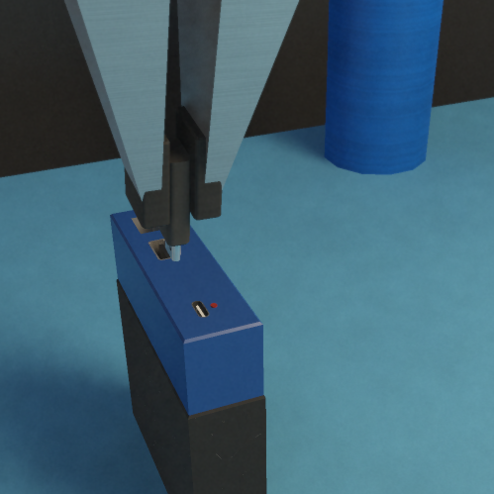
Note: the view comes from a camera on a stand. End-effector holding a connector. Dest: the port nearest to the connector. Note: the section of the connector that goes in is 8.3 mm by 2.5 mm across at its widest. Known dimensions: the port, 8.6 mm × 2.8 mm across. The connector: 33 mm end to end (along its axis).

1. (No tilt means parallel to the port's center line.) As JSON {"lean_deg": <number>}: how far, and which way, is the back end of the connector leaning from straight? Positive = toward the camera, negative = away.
{"lean_deg": 6}
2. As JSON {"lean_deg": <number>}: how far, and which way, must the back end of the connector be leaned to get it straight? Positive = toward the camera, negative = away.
{"lean_deg": -6}
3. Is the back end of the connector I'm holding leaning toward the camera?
Yes.
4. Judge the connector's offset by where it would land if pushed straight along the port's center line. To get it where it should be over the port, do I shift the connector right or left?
right
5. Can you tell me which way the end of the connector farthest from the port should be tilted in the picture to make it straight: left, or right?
Left
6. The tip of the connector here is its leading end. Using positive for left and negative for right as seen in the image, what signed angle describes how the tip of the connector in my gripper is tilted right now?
4°
